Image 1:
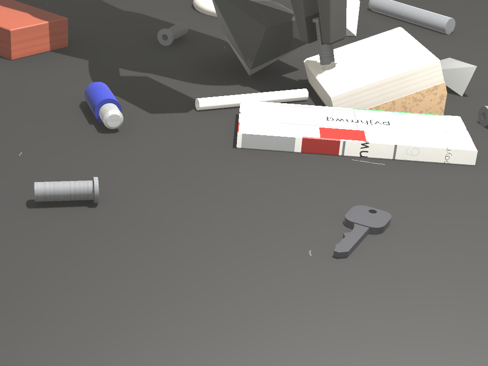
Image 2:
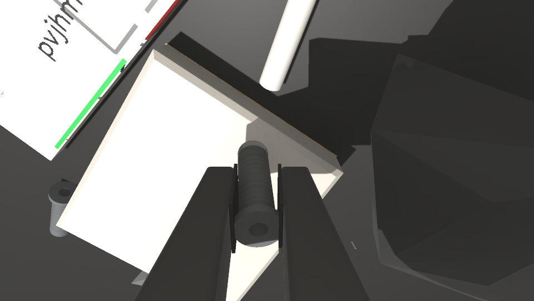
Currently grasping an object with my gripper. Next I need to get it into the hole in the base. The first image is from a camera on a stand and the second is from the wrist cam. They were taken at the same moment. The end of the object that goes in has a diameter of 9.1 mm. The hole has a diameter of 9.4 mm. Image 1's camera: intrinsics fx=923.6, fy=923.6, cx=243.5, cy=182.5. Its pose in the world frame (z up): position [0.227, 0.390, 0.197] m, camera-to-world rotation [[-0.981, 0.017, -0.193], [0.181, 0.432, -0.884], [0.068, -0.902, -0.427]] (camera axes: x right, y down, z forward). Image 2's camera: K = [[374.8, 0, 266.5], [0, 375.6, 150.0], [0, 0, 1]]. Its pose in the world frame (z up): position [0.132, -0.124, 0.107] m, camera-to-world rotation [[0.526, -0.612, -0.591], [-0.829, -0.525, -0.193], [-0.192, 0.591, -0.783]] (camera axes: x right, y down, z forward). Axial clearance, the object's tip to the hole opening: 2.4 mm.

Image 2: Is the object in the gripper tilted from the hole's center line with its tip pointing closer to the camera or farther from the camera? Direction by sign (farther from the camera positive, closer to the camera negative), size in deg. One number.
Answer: -14.5

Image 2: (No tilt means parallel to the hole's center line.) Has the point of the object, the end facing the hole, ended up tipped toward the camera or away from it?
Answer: Toward the camera

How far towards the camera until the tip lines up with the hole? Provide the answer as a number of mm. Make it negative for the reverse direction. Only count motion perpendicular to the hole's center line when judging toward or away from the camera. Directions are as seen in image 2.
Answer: 0.0

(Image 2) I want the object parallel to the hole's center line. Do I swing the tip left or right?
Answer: Right

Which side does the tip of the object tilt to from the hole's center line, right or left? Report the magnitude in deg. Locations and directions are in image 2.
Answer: Left, 6.0°

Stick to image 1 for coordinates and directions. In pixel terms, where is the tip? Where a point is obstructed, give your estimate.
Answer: (327, 63)

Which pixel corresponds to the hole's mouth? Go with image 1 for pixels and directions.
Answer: (328, 67)

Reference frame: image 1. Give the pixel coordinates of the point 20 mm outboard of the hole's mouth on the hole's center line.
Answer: (321, 37)

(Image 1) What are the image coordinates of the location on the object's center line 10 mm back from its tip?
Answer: (325, 47)

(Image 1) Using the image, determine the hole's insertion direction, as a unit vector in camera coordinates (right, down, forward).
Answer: [0.27, 0.84, 0.47]

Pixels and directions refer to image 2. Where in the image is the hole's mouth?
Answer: (253, 154)

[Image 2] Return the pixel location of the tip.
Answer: (252, 157)

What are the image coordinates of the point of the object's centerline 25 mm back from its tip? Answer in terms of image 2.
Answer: (257, 218)

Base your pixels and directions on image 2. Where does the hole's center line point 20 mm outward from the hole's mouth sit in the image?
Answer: (250, 182)

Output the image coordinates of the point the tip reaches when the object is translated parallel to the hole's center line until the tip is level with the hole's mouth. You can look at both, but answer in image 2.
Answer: (253, 154)

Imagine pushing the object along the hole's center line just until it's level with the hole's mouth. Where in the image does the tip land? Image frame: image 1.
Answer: (328, 67)
